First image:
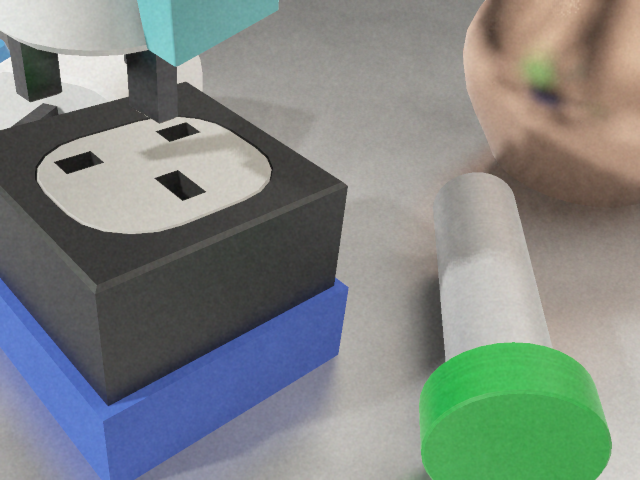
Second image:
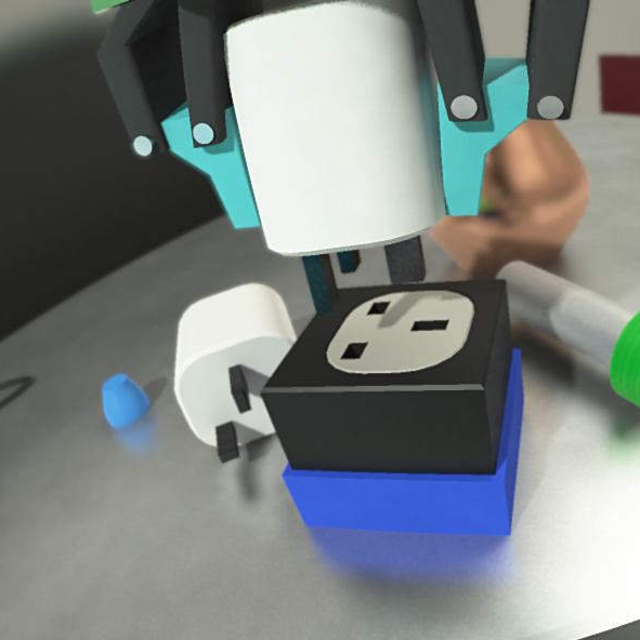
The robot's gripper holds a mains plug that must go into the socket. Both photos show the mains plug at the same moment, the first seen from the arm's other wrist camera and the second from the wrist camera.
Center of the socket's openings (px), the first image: [157, 167]
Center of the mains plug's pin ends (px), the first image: [126, 97]
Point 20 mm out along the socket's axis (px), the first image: [153, 67]
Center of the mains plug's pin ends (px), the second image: [378, 283]
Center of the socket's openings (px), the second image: [401, 326]
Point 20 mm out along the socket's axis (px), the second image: [387, 254]
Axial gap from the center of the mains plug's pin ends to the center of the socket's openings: 14.6 mm
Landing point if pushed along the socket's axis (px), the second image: [389, 335]
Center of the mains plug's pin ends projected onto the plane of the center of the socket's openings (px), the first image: [131, 169]

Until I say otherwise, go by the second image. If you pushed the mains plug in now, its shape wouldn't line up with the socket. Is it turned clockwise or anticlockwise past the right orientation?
It's turned anticlockwise past it.

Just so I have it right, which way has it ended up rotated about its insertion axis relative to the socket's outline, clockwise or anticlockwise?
Anticlockwise

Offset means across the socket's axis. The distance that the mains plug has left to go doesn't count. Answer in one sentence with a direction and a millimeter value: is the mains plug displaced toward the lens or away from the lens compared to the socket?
It is displaced 3.3 mm toward the lens.

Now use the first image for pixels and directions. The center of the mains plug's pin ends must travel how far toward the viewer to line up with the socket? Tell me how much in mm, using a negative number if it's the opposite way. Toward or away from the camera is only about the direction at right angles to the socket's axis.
-0.4

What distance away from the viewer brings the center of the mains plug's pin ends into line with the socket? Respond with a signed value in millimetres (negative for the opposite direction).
0.4

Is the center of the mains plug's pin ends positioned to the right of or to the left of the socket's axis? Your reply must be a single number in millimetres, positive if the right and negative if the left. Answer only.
-4.8

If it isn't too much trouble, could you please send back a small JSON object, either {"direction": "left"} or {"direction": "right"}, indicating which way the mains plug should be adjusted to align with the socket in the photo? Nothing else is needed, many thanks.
{"direction": "right"}
